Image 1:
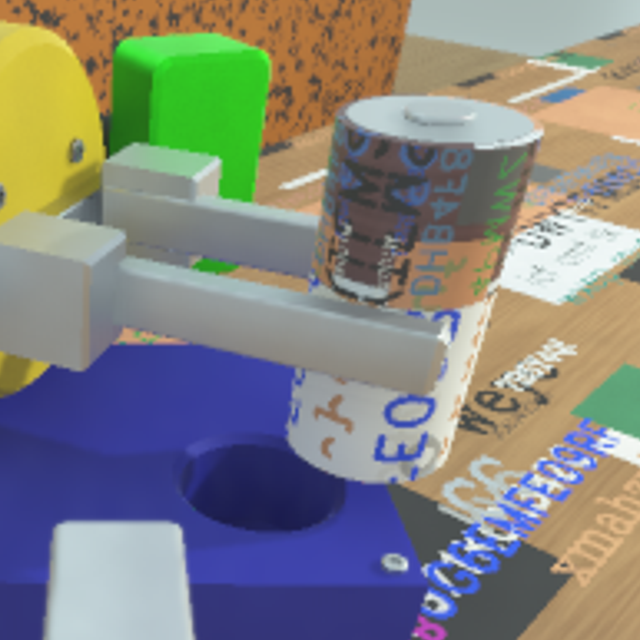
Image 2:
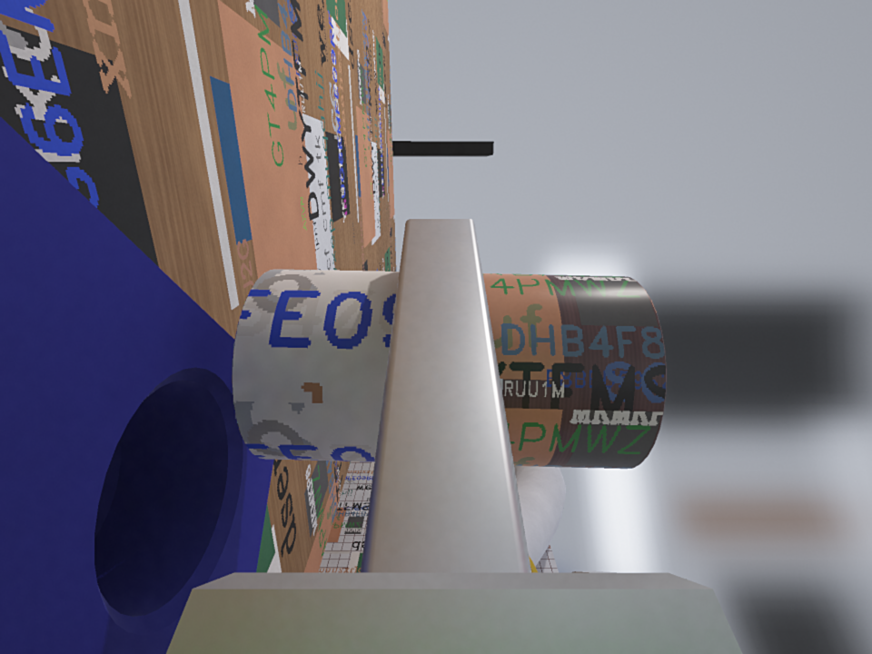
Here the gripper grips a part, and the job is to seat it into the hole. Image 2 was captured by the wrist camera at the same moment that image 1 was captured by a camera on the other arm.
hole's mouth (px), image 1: [258, 478]
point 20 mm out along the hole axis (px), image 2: [316, 487]
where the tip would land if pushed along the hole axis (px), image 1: [355, 480]
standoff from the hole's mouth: 10.2 mm
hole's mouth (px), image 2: [189, 487]
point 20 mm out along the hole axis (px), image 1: [272, 395]
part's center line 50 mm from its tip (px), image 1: [422, 188]
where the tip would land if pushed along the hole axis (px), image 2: [218, 362]
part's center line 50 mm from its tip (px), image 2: [557, 369]
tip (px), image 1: [365, 439]
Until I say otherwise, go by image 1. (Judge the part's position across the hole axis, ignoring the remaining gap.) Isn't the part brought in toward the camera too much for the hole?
No
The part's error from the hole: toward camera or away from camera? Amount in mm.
Away from camera, 6.2 mm.
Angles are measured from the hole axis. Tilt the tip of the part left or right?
Left
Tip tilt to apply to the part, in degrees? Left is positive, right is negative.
+2°
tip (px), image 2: [275, 362]
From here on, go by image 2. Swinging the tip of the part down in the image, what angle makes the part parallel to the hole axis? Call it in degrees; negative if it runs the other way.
1
